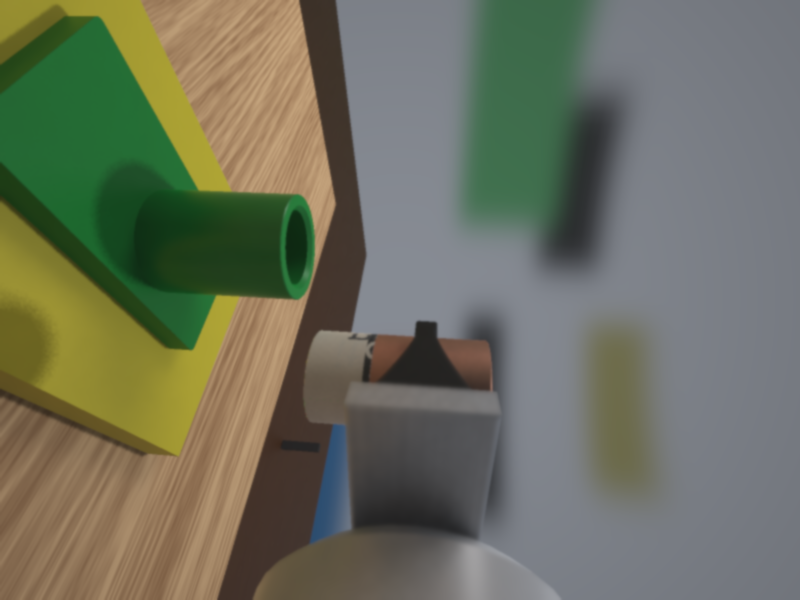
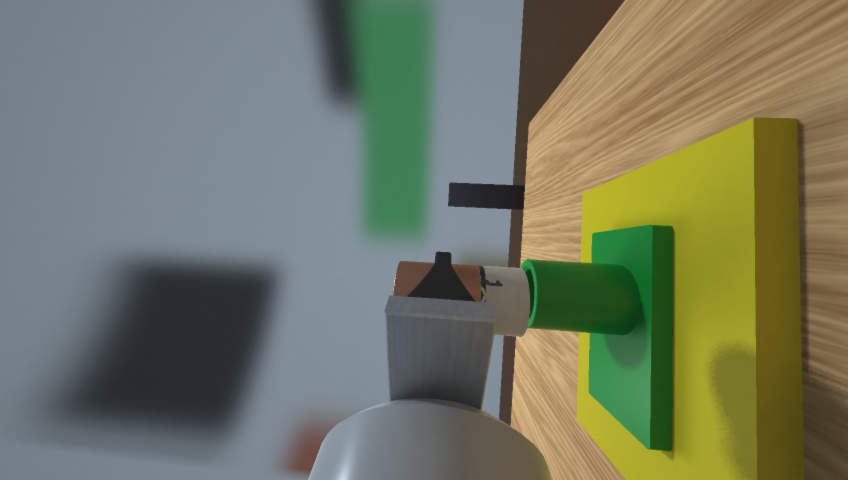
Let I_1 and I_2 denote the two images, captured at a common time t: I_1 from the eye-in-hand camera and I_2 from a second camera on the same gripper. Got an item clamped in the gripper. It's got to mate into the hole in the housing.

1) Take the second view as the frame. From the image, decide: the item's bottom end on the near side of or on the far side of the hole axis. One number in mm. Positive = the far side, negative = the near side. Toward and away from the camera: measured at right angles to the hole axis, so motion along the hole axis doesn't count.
-59.2

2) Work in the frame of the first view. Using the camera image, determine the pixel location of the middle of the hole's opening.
[300, 247]

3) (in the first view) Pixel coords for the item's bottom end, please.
[317, 375]

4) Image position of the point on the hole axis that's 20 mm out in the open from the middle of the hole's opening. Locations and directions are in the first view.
[344, 249]

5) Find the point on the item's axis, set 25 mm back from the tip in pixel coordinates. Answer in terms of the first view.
[384, 380]

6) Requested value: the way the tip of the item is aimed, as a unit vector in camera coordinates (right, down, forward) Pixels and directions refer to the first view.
[-1.00, -0.05, 0.07]

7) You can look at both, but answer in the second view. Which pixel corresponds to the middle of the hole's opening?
[525, 292]

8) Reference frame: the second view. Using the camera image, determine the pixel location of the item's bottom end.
[520, 301]

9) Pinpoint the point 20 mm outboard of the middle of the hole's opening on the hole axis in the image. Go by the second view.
[496, 290]

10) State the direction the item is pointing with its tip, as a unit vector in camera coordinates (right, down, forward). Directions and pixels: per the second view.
[1.00, 0.05, -0.07]

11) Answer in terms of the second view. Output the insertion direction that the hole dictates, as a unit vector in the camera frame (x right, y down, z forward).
[1.00, 0.05, -0.07]

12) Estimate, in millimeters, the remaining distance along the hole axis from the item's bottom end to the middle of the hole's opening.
19.5 mm

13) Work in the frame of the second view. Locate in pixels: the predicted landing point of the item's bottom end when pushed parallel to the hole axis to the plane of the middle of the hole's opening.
[561, 304]

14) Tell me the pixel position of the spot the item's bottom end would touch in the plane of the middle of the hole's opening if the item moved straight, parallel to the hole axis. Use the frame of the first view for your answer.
[265, 371]

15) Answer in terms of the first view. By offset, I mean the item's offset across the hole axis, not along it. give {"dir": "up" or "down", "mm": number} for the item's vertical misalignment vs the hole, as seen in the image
{"dir": "down", "mm": 51.2}

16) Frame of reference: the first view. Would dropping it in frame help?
No
